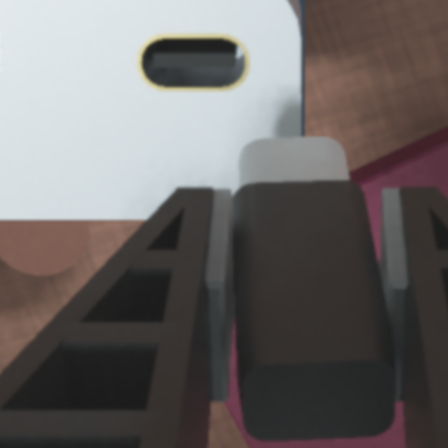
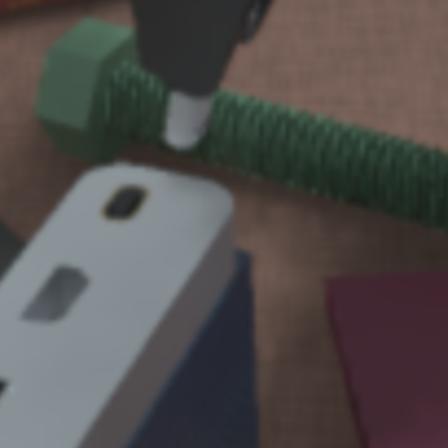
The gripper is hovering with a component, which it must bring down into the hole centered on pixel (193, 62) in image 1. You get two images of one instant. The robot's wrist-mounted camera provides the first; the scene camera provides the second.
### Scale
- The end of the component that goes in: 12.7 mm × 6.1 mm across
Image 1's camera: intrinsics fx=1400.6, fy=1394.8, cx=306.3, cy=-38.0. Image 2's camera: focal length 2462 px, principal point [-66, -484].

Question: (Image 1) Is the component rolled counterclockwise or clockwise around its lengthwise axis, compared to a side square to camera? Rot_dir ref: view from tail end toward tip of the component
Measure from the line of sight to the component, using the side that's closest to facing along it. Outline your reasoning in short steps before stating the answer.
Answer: Across its tip, its midline runs from [238, 160] to [344, 157]
Square to the camera, that would run from [239, 165] to [344, 152]
So it's rolled about 6° clockwise
Answer: Clockwise
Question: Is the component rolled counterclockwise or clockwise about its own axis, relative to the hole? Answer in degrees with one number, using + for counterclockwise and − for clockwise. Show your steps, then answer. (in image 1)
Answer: Across its tip, its midline runs from [238, 160] to [344, 157]
Matched to the hole, that would run from [238, 160] to [344, 157]
So it's rolled about 0°
Answer: 0
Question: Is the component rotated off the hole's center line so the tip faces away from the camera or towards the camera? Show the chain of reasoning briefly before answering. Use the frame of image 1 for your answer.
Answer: Tip at [291, 158]
30 mm back along its center line: [309, 314]
If it were straight, that would be at [288, 267]
The difference has a component of 46.5 px away from the camera
At about 9.43 px/mm, that's 46.5 / 9.43 = 4.9 mm
Its tail end leans asin(4.9 / 30) = 9° that way, so its tip points towards the camera
Answer: Towards
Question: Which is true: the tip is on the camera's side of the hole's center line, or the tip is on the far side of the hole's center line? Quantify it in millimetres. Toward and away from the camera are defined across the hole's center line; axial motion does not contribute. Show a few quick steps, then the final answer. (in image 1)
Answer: Image 1: tip at [291, 158], hole at [193, 62]
Image 2: tip at [186, 132], hole at [125, 203]
Let g be the gap along the axis, d the offset away from image 1's camera, and s the offset to the right in image 1
s ≈ 13.5 mm
In image 1 it looks 8.0 mm out along the axis: 0.3 g + 0.95 d - 0.12 s = 8.0
In image 2 it looks 13.3 mm out along the axis: 0.84 g - 0.29 d + 0.45 s = 13.3
Solving: g = 10.9 mm, d = 6.7 mm
Answer: Far side, 6.7 mm
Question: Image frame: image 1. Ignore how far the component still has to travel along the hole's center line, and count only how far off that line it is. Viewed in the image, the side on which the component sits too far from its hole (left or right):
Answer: Right
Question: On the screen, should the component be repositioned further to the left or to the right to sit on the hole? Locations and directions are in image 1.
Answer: It should be repositioned further to the left.
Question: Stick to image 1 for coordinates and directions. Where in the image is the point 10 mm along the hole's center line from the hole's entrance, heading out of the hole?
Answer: [186, 87]
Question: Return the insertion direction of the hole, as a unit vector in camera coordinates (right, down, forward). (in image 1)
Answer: [0.00, -0.22, 0.98]
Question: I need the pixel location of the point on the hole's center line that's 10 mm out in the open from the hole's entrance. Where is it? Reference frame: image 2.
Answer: [123, 159]
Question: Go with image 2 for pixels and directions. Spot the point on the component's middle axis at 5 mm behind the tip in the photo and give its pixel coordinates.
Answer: [189, 111]
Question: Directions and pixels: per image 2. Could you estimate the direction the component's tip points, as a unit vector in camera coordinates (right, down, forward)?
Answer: [-0.12, 0.95, 0.30]
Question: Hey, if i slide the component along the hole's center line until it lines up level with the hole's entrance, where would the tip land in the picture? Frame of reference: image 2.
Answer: [188, 179]
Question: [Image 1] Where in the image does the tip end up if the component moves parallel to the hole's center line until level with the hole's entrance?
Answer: [292, 128]
